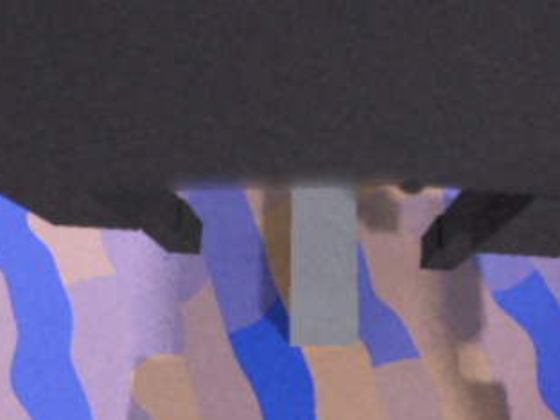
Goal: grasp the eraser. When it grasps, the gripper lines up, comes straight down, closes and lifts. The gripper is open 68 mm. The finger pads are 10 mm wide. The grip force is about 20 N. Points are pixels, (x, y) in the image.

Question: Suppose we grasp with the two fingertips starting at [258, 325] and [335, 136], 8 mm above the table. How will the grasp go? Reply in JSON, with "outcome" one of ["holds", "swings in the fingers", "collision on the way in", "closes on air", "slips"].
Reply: {"outcome": "slips"}
